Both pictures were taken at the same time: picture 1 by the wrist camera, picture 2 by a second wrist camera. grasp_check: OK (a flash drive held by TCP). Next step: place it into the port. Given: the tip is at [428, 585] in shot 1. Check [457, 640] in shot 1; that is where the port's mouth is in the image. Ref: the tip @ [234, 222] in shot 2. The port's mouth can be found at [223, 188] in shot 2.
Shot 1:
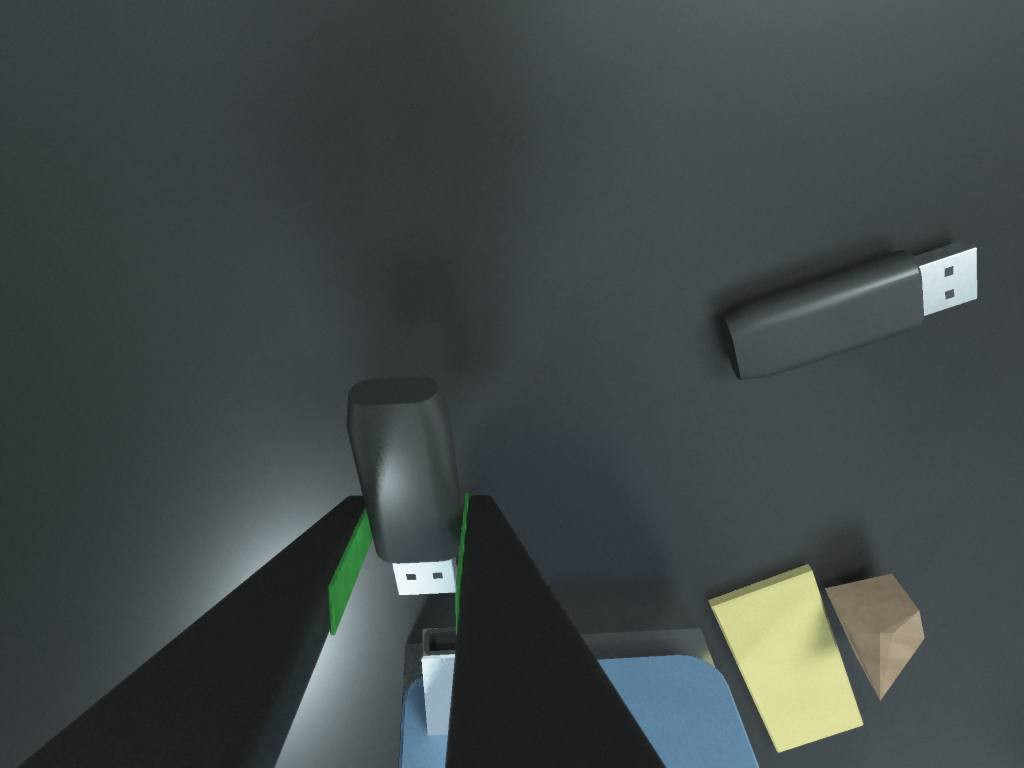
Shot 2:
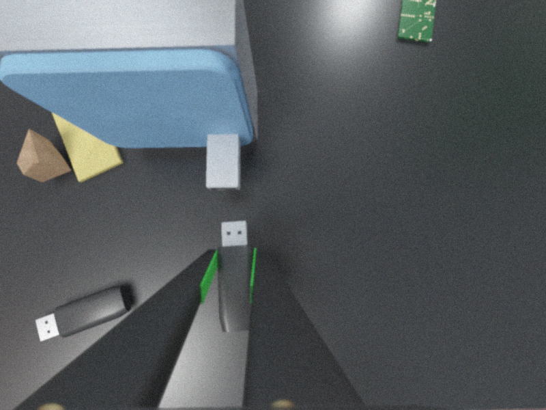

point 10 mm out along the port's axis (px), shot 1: [456, 608]
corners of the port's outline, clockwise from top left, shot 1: [429, 632], [486, 629], [487, 648], [428, 651]
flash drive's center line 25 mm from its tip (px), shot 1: [412, 498]
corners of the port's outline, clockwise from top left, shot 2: [210, 188], [235, 187], [236, 189], [212, 189]
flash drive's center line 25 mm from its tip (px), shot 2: [236, 273]
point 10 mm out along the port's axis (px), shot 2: [223, 208]
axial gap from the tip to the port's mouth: 17 mm
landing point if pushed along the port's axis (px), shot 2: [234, 188]
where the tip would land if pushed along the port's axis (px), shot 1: [432, 641]
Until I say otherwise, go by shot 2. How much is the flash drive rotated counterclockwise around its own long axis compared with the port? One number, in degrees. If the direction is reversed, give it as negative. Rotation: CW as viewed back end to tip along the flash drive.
-3
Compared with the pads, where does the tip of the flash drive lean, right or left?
left
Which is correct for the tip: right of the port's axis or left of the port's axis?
right
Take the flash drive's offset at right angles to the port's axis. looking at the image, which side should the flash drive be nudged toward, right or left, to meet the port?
left
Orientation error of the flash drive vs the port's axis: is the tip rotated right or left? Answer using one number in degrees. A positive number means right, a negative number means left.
-3
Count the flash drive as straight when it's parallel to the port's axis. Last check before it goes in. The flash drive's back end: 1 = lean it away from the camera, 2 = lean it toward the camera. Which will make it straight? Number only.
1
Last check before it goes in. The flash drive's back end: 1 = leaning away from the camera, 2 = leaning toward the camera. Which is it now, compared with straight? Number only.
2
